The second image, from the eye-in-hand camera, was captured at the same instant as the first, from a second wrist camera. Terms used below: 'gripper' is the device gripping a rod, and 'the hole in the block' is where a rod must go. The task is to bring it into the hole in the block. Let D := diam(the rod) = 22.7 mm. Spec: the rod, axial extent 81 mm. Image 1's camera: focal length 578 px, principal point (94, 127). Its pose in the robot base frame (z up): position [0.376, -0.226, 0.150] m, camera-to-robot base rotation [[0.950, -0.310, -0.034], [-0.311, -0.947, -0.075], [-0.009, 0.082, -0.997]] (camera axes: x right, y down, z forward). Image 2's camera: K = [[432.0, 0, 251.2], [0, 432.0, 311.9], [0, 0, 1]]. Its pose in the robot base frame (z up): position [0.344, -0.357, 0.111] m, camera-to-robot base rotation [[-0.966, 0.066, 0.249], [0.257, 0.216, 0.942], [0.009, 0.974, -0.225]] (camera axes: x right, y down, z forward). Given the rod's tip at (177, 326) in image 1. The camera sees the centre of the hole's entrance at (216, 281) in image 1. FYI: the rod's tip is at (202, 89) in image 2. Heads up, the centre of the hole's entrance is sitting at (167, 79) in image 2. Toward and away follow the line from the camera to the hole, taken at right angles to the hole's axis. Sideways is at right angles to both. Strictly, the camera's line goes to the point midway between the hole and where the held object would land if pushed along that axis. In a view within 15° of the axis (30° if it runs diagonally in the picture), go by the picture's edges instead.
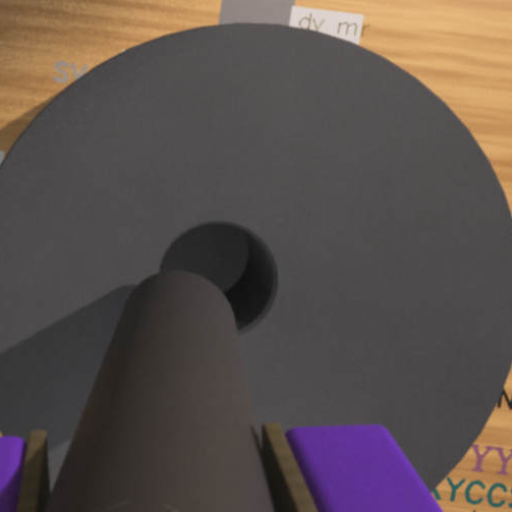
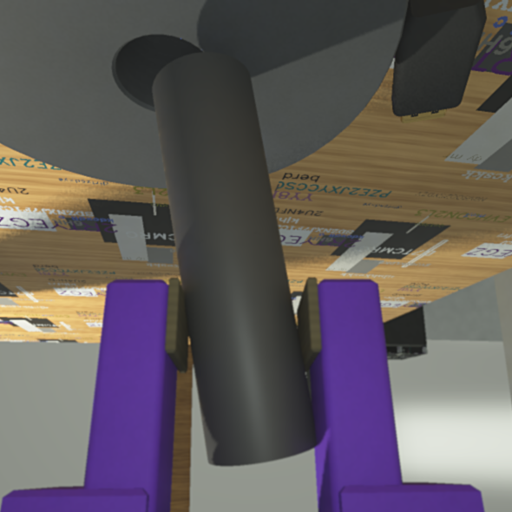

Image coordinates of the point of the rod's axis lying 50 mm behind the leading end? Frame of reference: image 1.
(164, 477)

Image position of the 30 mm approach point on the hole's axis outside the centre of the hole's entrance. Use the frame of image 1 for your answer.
(254, 345)

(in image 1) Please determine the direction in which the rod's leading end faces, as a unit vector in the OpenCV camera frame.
[0.17, 0.00, 0.99]

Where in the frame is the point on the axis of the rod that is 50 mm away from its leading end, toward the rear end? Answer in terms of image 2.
(238, 300)

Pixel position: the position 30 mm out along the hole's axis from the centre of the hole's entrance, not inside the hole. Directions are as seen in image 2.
(162, 189)

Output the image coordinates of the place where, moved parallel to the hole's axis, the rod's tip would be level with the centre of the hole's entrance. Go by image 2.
(203, 59)

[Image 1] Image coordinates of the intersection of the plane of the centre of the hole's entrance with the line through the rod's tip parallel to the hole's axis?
(172, 310)

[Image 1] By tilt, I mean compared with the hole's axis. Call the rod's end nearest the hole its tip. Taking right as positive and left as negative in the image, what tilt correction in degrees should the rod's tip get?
-7°

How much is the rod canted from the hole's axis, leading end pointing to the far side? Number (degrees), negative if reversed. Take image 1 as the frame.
8

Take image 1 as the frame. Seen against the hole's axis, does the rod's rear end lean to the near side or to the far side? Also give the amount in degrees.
near side, 8°

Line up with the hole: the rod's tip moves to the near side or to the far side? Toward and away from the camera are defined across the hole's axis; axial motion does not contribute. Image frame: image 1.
near side

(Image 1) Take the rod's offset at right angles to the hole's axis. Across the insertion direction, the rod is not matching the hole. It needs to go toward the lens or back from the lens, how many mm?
Toward the lens, 2.2 mm.

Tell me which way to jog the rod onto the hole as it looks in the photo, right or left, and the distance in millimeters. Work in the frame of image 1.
Right, 11.1 millimeters

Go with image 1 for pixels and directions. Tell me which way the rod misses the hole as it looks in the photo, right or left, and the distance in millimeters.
Left, 11.1 millimeters
